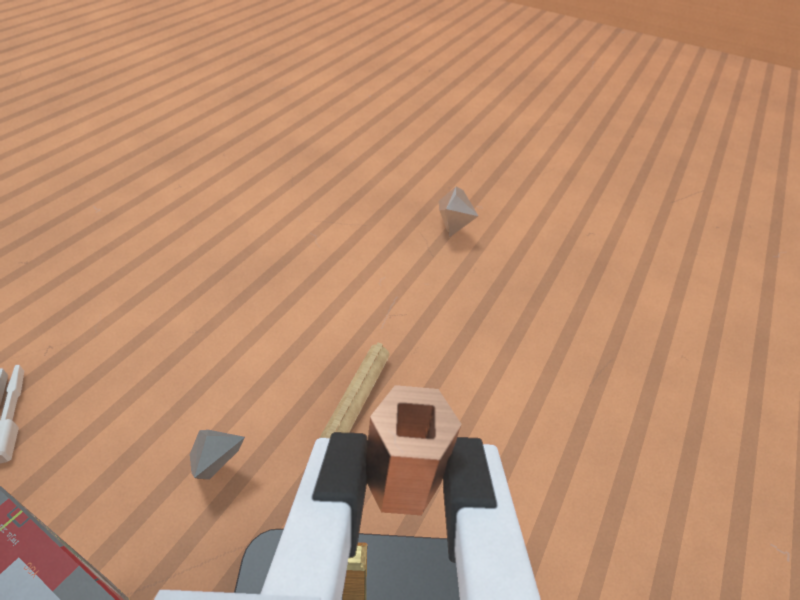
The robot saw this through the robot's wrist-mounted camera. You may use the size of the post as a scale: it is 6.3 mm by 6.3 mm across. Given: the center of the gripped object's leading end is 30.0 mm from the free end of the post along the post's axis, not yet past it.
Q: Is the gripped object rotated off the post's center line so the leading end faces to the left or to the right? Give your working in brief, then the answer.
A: Leading end at (402, 480)
20 mm back along its center line: (413, 430)
If it were straight, that would be at (408, 431)
The difference has a component of 5.1 px to the right
At about 5.69 px/mm, that's 5.1 / 5.69 = 0.9 mm
Its rear end leans asin(0.9 / 20) = 3° that way, so its leading end points to the left
Answer: left
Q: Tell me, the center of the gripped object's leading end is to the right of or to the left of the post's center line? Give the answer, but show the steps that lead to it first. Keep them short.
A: Leading end at (402, 480), post at (353, 554)
Gap along the axis ≈ 30.0 mm
Pushed straight on, it lands at (395, 534)
Its miss has a component of 41.7 px to the right
Scale that way ≈ 4.15 px/mm
Offset = 41.7 / 4.15 = 10.0 mm
Answer: right
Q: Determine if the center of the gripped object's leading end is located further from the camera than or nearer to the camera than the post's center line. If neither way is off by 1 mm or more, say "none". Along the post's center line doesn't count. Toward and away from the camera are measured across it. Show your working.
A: Leading end at (402, 480), post at (353, 554)
Gap along the axis ≈ 30.0 mm
Pushed straight on, it lands at (395, 534)
Its miss has a component of 20.8 px further from the camera
Scale that way ≈ 4.34 px/mm
Offset = 20.8 / 4.34 = 4.8 mm
Answer: further
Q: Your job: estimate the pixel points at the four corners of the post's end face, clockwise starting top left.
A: (343, 542), (364, 543), (363, 566), (340, 565)
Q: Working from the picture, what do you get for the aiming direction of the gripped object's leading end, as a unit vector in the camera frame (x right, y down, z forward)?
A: [-0.10, 0.69, 0.72]
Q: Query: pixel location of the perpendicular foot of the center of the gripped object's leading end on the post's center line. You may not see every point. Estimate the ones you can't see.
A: (351, 502)
